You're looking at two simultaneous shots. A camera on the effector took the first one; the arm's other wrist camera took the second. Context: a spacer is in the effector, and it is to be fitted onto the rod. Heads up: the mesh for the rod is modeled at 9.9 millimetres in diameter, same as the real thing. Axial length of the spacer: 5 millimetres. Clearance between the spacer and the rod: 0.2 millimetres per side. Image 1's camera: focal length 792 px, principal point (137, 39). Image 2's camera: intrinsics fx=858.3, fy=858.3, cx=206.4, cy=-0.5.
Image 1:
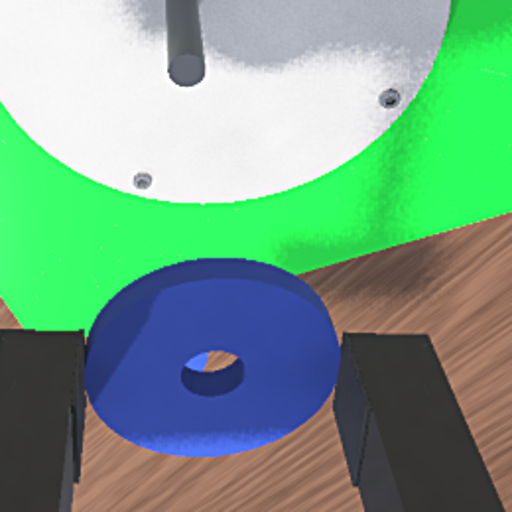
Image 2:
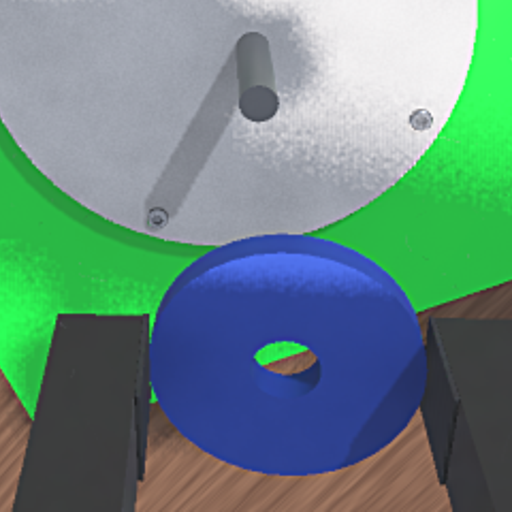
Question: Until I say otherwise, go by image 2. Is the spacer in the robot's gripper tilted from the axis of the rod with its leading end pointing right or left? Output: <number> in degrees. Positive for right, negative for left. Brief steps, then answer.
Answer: Leading end at (285, 346)
10 mm back along its center line: (286, 397)
If it were straight, that would be at (290, 396)
The difference has a component of 4.7 px left
At about 7.14 px/mm, that's 4.7 / 7.14 = 0.7 mm
Its rear end leans asin(0.7 / 10) = 4° that way, so its leading end points right
So: 4

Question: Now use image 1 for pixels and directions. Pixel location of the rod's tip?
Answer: (186, 71)

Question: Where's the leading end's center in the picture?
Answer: (209, 349)

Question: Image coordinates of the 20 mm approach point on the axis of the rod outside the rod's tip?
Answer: (190, 115)

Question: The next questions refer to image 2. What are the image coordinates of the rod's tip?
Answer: (258, 104)

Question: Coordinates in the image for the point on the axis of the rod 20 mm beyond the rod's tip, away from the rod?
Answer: (263, 141)

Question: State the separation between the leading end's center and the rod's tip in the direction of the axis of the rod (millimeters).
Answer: 86.6

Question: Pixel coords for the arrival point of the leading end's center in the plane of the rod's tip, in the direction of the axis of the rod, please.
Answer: (258, 104)

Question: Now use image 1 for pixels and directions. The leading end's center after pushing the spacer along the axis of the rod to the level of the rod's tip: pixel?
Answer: (186, 70)
